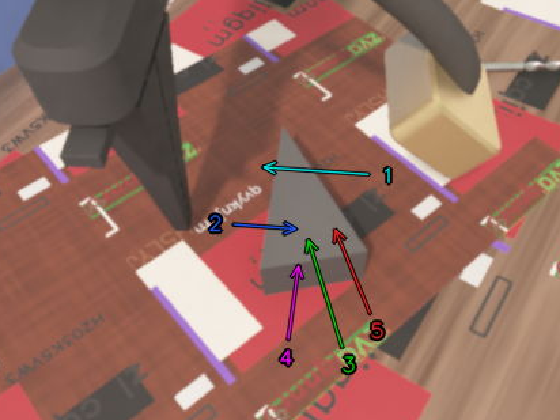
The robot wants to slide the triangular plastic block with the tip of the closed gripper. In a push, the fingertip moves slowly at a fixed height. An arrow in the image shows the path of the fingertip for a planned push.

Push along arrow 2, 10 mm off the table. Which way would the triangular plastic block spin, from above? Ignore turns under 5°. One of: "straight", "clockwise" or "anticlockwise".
straight
